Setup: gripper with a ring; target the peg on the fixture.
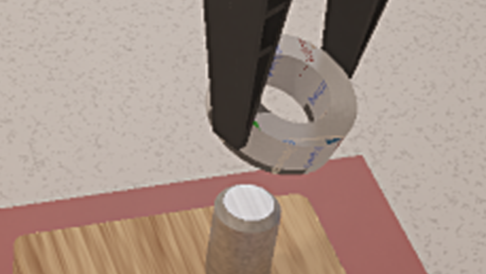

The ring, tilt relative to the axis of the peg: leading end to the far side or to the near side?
Far side

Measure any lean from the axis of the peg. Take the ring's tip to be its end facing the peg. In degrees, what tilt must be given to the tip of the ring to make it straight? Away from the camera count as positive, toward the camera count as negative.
-6°
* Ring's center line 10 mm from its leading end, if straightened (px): x=276, y=83
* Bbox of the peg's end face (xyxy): [224, 184, 273, 220]
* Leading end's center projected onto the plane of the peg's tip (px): x=254, y=207
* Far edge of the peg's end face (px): x=252, y=185
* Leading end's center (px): x=270, y=118

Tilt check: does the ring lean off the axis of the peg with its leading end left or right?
Left

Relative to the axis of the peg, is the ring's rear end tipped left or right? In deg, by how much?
Right, 16 deg
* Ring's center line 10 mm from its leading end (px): x=289, y=90

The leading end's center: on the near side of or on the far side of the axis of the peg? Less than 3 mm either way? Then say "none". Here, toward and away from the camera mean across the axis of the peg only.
none

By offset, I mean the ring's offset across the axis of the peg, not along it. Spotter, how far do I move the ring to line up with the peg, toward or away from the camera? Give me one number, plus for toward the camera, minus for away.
-1.4 mm
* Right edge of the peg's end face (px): x=273, y=206
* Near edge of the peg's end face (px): x=245, y=219

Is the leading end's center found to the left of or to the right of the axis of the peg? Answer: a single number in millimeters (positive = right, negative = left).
1.4
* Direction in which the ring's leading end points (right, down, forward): [-0.26, 0.58, 0.77]
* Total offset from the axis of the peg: 2.0 mm
